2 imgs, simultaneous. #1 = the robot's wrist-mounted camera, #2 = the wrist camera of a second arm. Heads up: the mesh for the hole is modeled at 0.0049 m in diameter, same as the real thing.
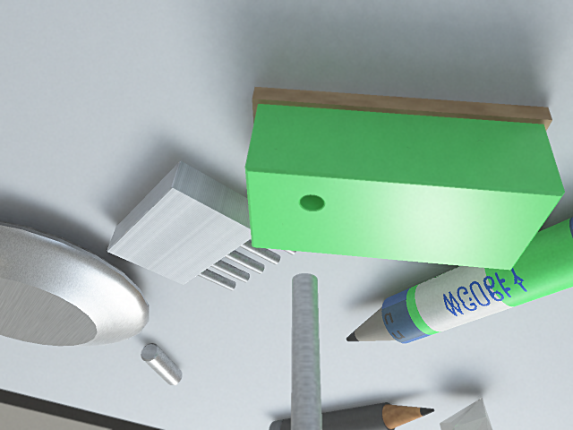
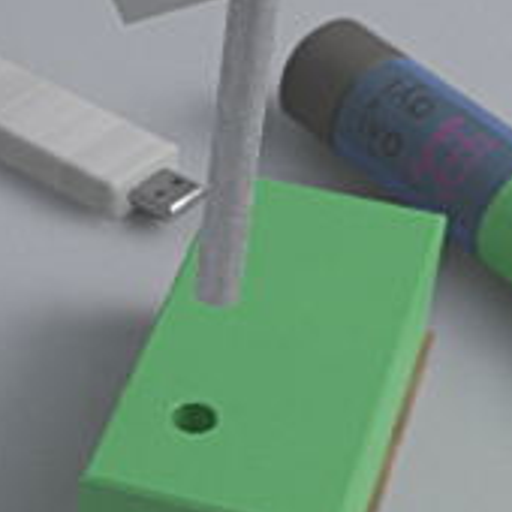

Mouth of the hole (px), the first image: (311, 203)
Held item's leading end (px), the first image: (304, 279)
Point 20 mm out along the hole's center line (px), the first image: (303, 292)
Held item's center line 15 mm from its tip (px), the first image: (305, 361)
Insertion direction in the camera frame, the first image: [0.10, -0.79, 0.61]
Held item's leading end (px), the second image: (216, 293)
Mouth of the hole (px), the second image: (193, 416)
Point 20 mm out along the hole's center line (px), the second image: (209, 266)
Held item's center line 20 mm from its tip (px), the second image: (238, 118)
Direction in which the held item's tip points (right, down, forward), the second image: [-0.01, 0.80, 0.60]
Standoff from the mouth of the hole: 16.9 mm
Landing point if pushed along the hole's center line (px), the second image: (202, 419)
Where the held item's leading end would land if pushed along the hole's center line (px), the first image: (311, 206)

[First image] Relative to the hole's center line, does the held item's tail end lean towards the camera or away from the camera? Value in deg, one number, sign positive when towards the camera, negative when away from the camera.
0

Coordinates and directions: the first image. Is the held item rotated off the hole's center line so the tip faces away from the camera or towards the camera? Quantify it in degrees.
0°

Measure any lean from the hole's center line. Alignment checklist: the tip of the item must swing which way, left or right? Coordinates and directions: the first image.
right

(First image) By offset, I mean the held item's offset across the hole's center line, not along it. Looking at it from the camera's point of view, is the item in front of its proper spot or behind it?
behind

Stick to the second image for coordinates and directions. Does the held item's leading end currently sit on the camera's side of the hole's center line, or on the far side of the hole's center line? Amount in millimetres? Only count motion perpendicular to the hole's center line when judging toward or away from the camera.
0.2 mm to the camera's side
